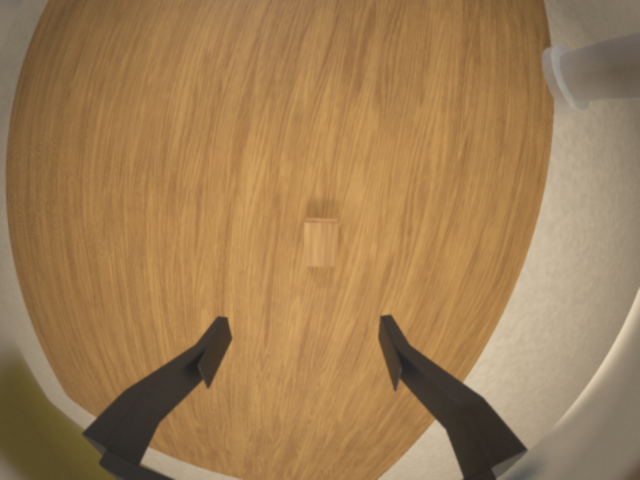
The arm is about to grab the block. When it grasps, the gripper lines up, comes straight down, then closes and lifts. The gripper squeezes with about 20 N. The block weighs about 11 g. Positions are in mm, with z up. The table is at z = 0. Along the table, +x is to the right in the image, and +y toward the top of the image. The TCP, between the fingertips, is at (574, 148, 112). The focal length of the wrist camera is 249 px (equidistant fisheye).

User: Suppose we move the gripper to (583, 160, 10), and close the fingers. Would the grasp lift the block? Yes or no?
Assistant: Yes

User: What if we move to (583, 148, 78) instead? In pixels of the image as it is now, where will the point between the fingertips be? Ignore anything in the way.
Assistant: (321, 295)

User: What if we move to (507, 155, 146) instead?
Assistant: (132, 348)
